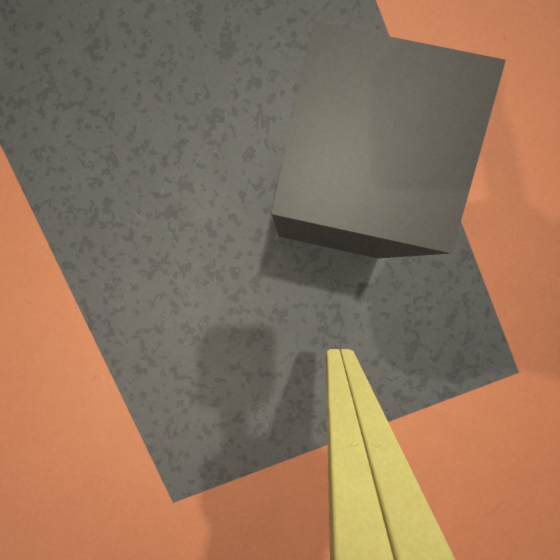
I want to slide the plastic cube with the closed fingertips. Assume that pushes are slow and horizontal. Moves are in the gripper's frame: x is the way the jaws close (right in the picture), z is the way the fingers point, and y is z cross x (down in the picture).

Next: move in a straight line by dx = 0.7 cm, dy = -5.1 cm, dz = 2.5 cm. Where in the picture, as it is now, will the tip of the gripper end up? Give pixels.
[359, 208]

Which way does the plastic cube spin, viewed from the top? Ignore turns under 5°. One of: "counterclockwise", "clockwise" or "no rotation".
no rotation

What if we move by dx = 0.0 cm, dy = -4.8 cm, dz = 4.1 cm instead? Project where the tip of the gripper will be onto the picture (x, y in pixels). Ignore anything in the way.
[333, 207]

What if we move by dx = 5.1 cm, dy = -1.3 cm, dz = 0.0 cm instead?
[483, 331]

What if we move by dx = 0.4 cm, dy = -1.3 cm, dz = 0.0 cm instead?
[354, 328]

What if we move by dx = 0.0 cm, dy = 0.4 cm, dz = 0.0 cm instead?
[337, 360]

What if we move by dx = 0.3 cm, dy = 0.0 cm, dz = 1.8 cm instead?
[338, 323]

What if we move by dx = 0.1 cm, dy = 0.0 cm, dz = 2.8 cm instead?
[329, 310]

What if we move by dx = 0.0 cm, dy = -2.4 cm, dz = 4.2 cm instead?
[328, 254]
